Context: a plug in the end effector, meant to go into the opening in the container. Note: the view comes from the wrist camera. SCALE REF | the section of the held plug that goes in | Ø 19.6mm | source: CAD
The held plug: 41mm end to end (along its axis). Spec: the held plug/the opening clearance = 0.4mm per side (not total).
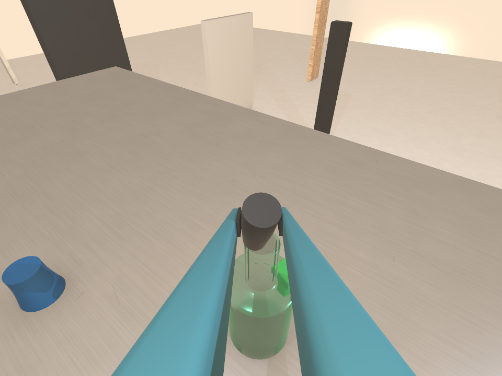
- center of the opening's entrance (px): (262, 242)
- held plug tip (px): (254, 239)
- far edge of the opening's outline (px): (262, 231)
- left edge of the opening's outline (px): (247, 242)
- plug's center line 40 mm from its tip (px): (261, 210)
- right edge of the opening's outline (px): (277, 243)
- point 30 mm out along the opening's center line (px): (263, 211)
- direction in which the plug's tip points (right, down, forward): [-0.08, 0.54, 0.84]
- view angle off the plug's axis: 22.6°
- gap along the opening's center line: 11 mm
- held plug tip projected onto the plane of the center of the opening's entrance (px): (254, 249)
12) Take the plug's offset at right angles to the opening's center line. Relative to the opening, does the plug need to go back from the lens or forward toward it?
Back from the lens, 6 mm.
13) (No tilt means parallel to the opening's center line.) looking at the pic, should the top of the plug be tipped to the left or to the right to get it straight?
left
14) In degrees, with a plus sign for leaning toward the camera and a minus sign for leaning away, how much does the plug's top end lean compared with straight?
+17.6°
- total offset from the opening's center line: 8 mm
